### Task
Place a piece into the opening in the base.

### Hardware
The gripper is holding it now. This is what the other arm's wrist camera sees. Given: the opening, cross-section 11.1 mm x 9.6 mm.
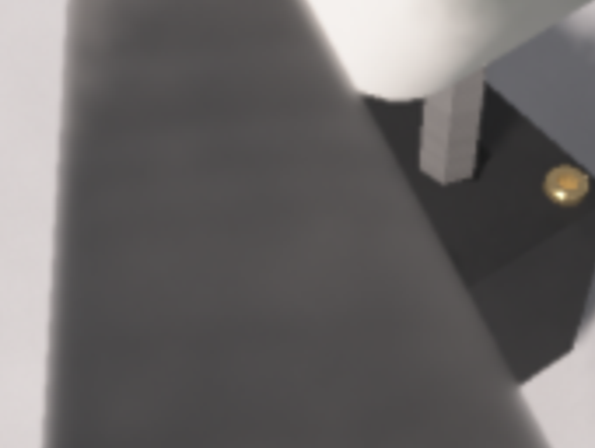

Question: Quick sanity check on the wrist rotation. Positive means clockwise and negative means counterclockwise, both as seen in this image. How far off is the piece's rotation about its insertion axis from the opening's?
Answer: -11°
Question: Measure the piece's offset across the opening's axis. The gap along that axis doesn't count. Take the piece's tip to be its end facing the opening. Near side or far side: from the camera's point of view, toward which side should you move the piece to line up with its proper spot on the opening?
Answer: Far side
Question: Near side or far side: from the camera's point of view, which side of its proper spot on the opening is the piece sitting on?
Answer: Near side
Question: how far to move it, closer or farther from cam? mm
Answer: farther, 2.0 mm
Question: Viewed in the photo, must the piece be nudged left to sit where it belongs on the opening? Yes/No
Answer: No
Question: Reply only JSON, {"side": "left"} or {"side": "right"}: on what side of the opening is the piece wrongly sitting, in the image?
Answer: {"side": "left"}
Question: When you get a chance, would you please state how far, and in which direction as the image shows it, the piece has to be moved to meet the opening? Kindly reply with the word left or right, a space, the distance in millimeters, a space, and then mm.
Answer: right 1.0 mm
